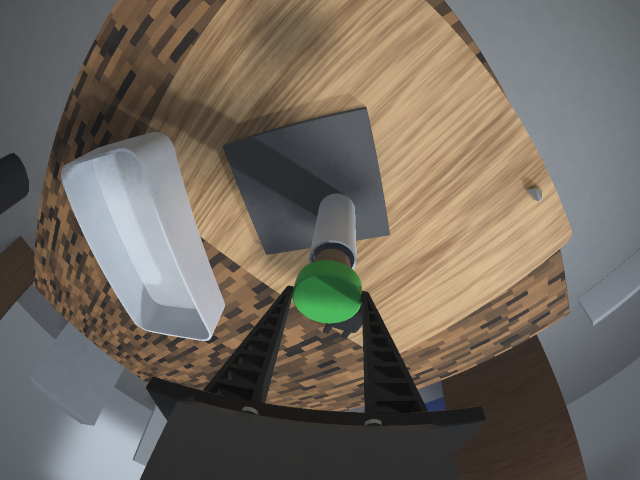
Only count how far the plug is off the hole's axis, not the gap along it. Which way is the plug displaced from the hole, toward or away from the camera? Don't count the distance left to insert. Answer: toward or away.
away

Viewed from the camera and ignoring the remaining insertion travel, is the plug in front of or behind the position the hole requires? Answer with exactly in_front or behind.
behind

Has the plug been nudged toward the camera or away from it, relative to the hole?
Away from it

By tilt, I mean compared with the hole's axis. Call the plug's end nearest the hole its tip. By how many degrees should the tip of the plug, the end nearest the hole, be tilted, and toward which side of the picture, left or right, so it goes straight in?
2.4° to the left

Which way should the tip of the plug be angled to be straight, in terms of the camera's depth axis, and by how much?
Toward the camera, 2.1°

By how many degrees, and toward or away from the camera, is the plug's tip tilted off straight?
2.1 degrees, away from the camera.
